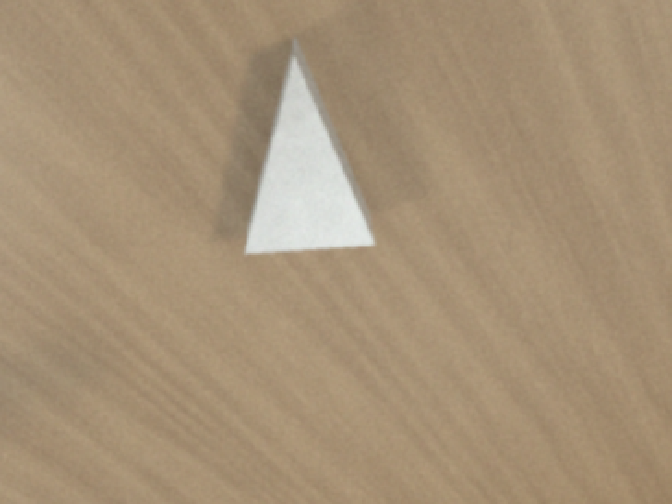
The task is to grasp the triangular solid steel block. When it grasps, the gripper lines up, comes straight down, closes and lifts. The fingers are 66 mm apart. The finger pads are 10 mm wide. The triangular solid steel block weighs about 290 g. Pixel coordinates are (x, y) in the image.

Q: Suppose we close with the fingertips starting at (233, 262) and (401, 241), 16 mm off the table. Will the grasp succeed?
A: No
